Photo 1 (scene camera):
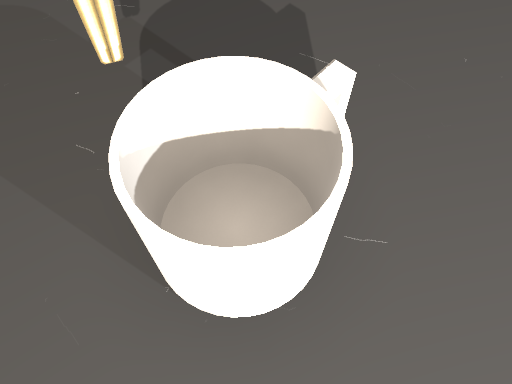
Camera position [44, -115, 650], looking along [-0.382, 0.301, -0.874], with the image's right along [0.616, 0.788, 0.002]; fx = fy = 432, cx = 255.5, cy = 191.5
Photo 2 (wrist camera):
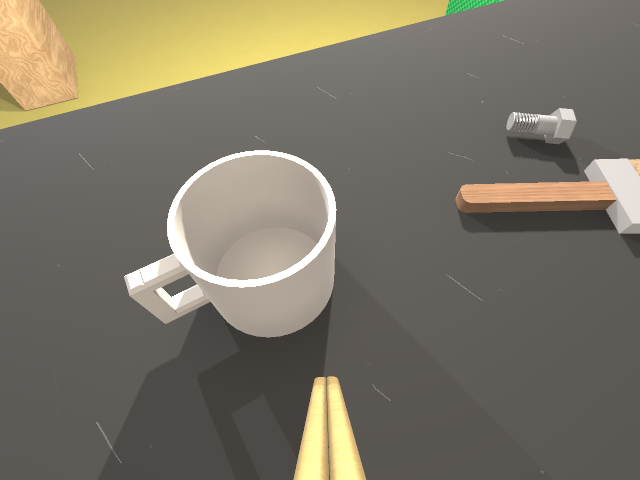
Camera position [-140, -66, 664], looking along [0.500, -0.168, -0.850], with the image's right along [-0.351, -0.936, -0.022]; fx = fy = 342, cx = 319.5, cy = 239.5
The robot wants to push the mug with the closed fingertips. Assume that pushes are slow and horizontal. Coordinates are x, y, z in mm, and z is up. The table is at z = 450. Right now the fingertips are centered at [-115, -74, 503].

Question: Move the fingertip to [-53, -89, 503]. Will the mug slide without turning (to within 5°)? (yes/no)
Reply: no

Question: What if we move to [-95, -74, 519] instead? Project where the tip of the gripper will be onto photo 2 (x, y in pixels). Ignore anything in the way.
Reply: [308, 326]

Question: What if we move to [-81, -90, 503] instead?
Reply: [331, 301]
